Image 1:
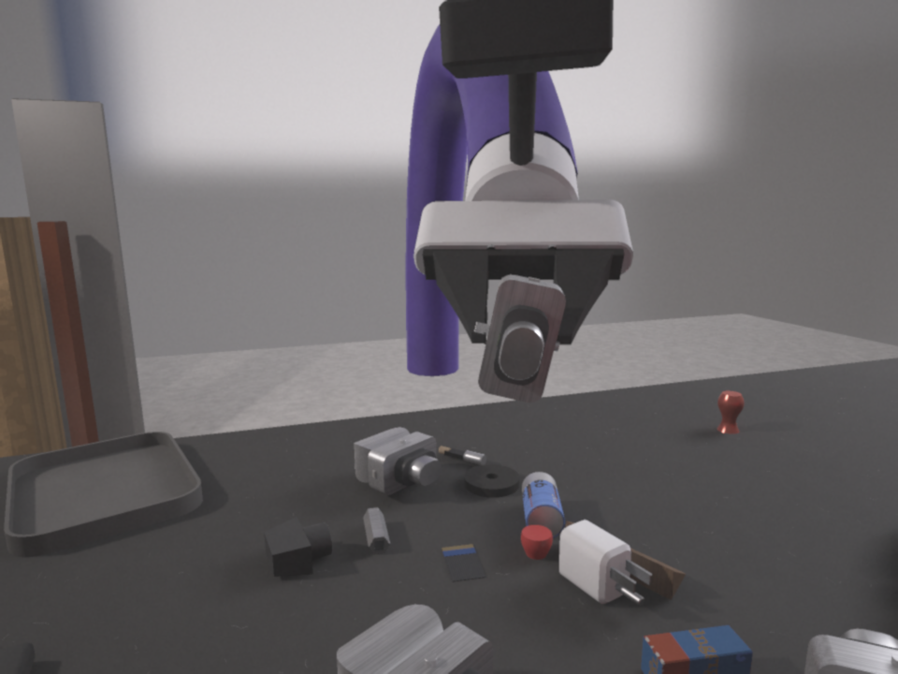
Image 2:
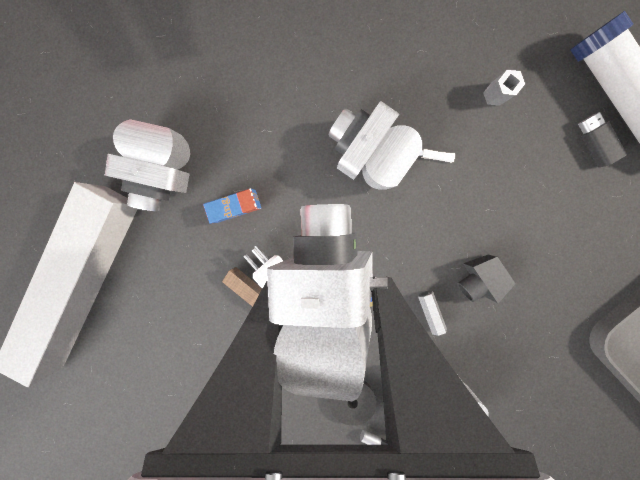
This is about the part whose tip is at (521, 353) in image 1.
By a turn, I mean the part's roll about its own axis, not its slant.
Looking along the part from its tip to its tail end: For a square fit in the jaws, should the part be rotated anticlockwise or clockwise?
Anticlockwise

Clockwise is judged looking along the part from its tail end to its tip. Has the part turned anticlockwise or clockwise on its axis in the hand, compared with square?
Anticlockwise

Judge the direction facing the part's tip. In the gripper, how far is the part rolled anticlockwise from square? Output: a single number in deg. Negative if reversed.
-12

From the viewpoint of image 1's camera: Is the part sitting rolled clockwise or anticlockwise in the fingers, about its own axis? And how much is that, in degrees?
Clockwise, 12°
